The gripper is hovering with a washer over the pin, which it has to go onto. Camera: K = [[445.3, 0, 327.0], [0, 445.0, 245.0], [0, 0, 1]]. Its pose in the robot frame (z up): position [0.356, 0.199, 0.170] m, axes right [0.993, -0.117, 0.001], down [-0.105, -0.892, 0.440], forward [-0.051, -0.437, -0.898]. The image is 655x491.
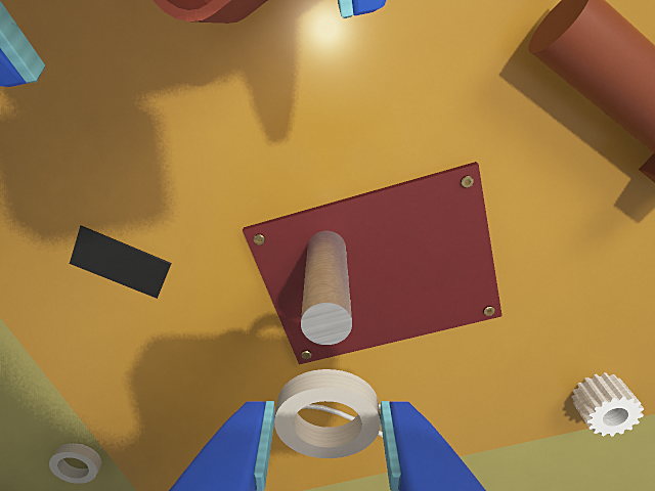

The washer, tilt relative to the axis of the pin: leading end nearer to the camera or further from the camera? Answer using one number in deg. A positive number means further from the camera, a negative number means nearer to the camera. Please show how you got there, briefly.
If it were straight, the washer would be seen about 46° from end-on
It's seen about 50° from end-on
Its rear end leans 50 - 46 = 4° further from the camera, so its leading end points nearer to the camera
Final answer: -4
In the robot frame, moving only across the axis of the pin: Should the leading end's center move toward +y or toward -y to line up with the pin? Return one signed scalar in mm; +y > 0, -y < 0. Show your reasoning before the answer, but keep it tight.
Move to the right ≈ -0.4 mm, along [0.99, -0.12, 0.00]
Move further from the camera ≈ -2.1 mm, along [-0.12, -0.99, 0.00]
y: -0.4 × -0.12 + -2.1 × -0.99 = 2.1 mm
Final answer: 2.1
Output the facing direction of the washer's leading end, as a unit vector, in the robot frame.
[0.02, 0.06, -1.00]
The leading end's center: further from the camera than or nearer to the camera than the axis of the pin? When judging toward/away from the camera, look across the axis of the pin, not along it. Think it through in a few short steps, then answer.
Leading end at (327, 405), pin at (326, 324)
Gap along the axis ≈ 30.9 mm
Pushed straight on, it lands at (327, 330)
Its miss has a component of 5.6 px further from the camera
Scale that way ≈ 2.62 px/mm
Offset = 5.6 / 2.62 = 2.1 mm
Final answer: Further
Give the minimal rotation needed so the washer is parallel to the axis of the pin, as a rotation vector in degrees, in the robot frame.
[-4, 1, 0]
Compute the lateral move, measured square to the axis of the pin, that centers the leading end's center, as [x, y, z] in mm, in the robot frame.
[-0.1, 2.2, 0.0]
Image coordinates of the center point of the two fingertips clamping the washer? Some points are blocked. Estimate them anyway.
(327, 407)
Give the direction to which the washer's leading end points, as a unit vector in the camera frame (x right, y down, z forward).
[0.02, -0.50, 0.87]
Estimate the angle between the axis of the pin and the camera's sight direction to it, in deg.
36 degrees
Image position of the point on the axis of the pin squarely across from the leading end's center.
(326, 398)
